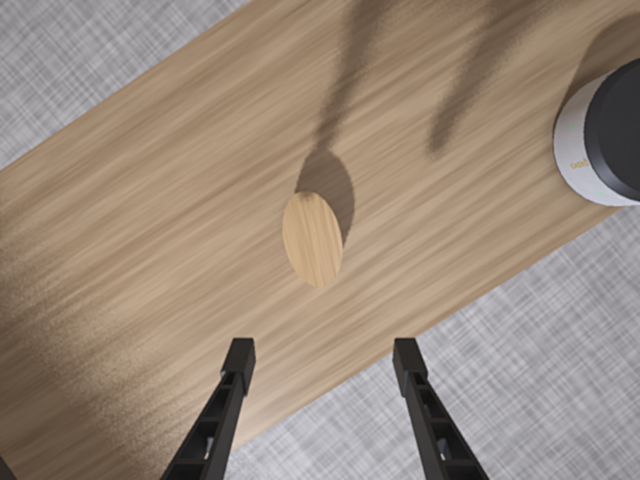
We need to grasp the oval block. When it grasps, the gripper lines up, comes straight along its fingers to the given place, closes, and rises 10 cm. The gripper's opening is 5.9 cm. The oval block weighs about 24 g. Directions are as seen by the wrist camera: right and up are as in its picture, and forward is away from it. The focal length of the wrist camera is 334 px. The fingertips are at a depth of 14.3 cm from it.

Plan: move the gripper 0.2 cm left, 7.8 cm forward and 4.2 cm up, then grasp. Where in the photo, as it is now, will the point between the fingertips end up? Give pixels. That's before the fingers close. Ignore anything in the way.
(318, 247)

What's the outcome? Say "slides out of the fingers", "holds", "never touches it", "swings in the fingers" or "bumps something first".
holds

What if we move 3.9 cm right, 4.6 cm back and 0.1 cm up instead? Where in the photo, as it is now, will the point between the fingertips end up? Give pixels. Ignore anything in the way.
(459, 399)

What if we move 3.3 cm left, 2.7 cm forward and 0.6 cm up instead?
(259, 321)

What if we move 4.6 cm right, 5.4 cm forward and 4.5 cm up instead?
(401, 244)

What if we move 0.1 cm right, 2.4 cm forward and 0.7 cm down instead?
(324, 347)
